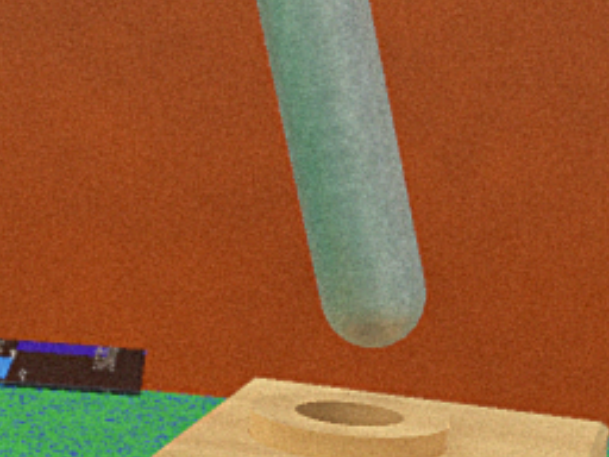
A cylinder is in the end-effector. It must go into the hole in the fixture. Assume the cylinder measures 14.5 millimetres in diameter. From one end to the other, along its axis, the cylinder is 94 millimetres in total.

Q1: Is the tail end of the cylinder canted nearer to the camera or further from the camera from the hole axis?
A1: Nearer
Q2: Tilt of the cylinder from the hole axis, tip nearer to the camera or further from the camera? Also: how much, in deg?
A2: Further, 2.1°
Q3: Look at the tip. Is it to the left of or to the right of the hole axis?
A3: Right
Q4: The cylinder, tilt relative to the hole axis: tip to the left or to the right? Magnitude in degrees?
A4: Right, 17.5°
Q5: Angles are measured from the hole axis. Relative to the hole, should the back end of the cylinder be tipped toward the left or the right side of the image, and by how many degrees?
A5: Toward the right side, 17.5 degrees
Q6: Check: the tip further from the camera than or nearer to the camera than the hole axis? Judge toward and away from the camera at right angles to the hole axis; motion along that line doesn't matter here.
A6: Further
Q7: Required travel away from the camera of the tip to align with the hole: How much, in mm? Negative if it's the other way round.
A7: -8.9
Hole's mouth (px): (349, 413)
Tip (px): (383, 344)
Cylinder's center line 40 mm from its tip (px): (323, 55)
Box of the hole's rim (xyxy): [295, 401, 404, 426]
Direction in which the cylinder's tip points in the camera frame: [0.23, 0.92, 0.31]
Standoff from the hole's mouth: 8.3 mm
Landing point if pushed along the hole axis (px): (377, 402)
